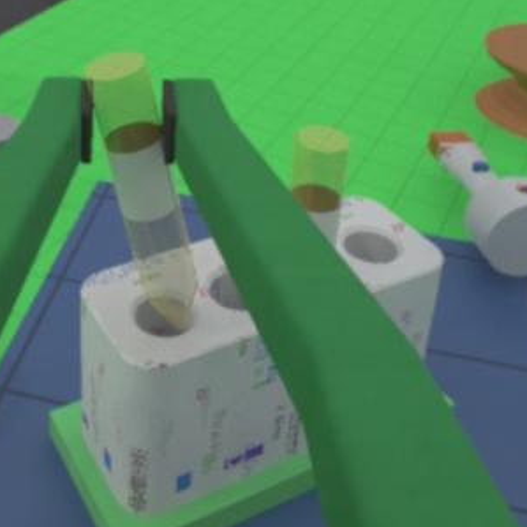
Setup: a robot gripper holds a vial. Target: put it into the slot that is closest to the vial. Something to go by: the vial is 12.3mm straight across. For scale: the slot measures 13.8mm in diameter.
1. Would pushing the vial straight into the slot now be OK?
Not yet. Swing the vial's upper end 14° right, pivoting on its tip. Move the vial 4 mm left and 4 mm farther from the camera. Then push it straight in.

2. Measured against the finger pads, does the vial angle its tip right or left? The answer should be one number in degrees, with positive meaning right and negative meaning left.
+14

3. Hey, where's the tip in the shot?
(180, 324)

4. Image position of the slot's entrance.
(164, 312)

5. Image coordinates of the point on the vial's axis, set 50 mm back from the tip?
(132, 134)

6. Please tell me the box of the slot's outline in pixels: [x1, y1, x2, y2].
[134, 292, 194, 333]

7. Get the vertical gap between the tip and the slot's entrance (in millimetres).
1 mm

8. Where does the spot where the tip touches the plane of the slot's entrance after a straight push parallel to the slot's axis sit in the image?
(180, 325)
